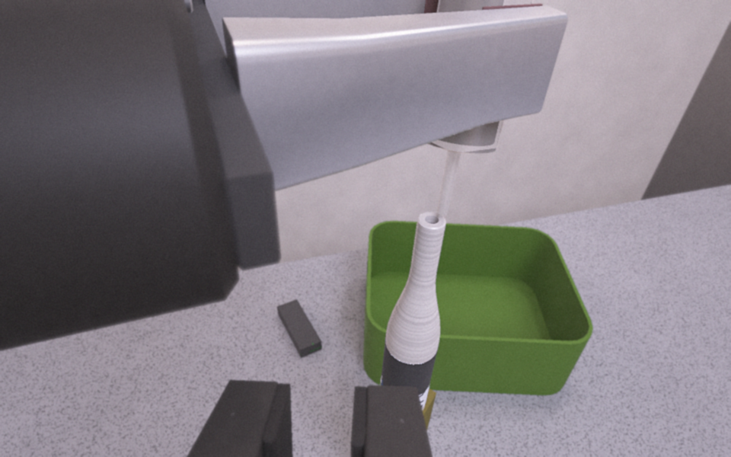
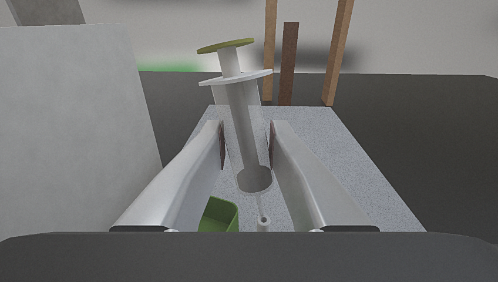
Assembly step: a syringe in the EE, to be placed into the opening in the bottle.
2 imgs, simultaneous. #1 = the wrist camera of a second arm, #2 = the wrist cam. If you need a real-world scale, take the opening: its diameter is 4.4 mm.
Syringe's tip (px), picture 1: (441, 215)
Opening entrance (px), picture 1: (431, 219)
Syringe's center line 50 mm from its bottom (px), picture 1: (476, 45)
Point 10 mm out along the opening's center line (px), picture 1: (436, 193)
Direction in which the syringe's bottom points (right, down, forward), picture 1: [-0.11, 0.90, 0.42]
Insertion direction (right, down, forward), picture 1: [-0.04, 0.78, 0.63]
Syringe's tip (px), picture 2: (262, 214)
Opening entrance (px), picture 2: (263, 219)
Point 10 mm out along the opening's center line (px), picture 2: (264, 208)
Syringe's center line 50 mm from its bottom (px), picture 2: (247, 145)
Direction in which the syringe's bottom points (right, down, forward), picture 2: [0.20, 0.92, 0.35]
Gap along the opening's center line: 1 mm
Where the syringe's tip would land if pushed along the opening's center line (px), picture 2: (262, 215)
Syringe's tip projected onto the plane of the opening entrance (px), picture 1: (441, 216)
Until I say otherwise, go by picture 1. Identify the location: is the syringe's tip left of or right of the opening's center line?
Right
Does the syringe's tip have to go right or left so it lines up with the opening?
Left
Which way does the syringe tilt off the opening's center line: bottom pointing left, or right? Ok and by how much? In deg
Left, 1.3°
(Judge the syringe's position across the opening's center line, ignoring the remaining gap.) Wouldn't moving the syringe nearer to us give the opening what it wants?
Yes
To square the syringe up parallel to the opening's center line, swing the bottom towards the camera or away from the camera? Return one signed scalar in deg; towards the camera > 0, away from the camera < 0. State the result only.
-14.3
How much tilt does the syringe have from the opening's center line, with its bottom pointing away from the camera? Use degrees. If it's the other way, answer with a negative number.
-14.3
